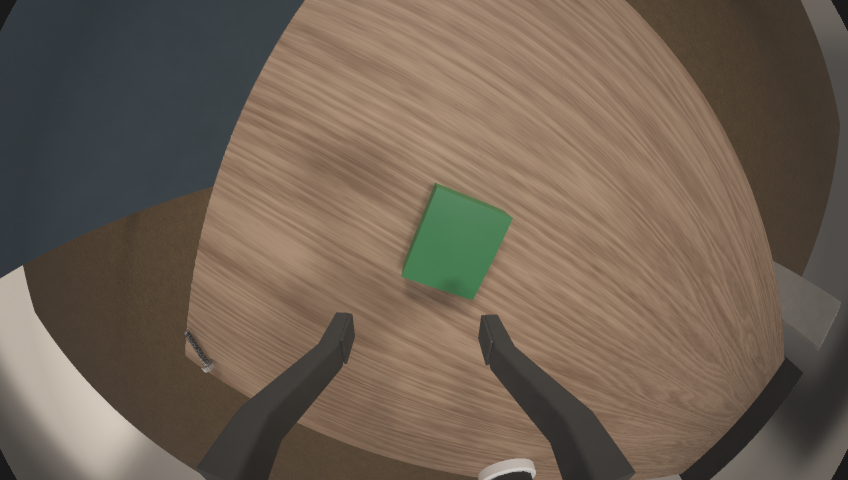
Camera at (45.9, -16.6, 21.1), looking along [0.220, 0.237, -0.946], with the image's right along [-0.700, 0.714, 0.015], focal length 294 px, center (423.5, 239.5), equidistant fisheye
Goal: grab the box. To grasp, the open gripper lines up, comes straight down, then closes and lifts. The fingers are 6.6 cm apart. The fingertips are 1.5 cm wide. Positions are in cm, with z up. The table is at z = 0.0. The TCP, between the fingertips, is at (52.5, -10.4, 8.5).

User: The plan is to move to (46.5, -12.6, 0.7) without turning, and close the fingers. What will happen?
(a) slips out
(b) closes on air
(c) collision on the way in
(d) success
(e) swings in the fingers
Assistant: a

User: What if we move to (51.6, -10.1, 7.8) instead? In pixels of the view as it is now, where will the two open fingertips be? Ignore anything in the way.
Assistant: (370, 311) and (492, 311)

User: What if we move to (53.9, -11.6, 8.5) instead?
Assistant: (320, 326) and (443, 330)
